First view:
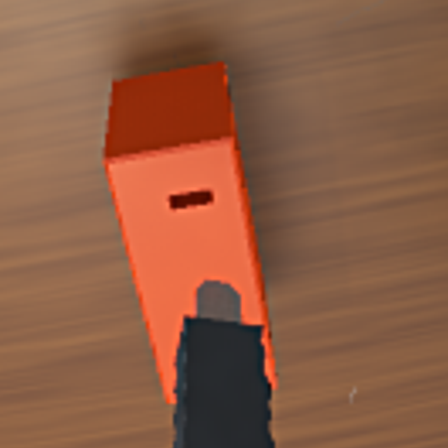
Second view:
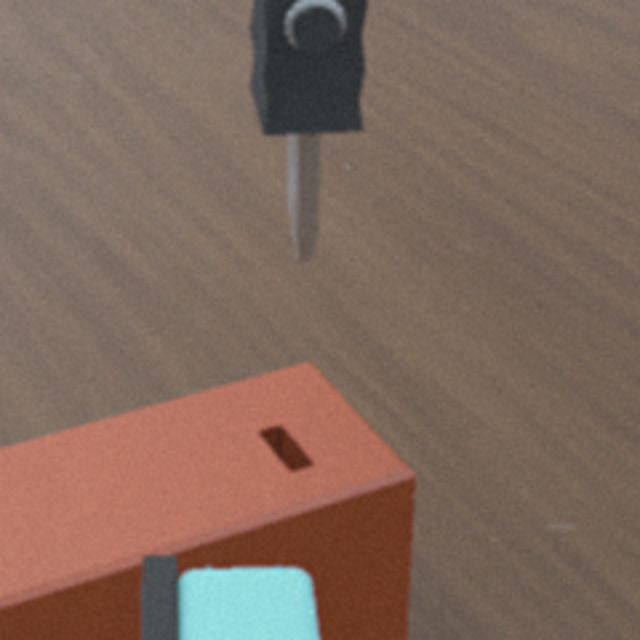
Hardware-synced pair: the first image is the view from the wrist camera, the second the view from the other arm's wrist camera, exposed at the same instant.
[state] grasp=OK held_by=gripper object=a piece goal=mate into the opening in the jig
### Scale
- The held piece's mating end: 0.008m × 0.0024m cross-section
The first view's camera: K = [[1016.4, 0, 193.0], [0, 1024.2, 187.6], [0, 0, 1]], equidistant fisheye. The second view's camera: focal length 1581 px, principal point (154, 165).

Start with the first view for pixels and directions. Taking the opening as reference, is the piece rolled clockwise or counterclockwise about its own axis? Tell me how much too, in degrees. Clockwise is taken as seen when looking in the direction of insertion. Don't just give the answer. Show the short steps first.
Across its tip, its midline runs from (205, 281) to (227, 285)
Matched to the opening, that would run from (205, 285) to (227, 281)
So it's rolled about 20° clockwise
Final answer: clockwise, 20°

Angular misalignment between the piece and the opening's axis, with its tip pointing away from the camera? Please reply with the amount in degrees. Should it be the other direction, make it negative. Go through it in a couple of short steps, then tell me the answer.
If it were straight, the piece would be seen about 36° from end-on
It's seen about 35° from end-on
Its rear end leans 36 - 35 = 1° closer to the camera, so its tip points farther from the camera
Final answer: 1
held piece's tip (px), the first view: (216, 283)
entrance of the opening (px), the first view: (191, 199)
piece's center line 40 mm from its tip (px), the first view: (221, 442)
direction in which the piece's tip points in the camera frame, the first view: [0.00, -0.50, 0.87]
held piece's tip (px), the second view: (301, 253)
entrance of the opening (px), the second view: (285, 447)
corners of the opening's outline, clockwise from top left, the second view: (255, 431), (281, 423), (316, 465), (290, 473)
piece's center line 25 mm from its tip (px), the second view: (305, 40)
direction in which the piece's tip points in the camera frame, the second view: [0.02, 0.90, 0.44]
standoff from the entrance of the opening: 29.3 mm
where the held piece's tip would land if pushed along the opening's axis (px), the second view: (299, 467)
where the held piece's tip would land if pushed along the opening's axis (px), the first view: (211, 197)

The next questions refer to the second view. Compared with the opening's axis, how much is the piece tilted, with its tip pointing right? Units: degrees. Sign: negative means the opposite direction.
0
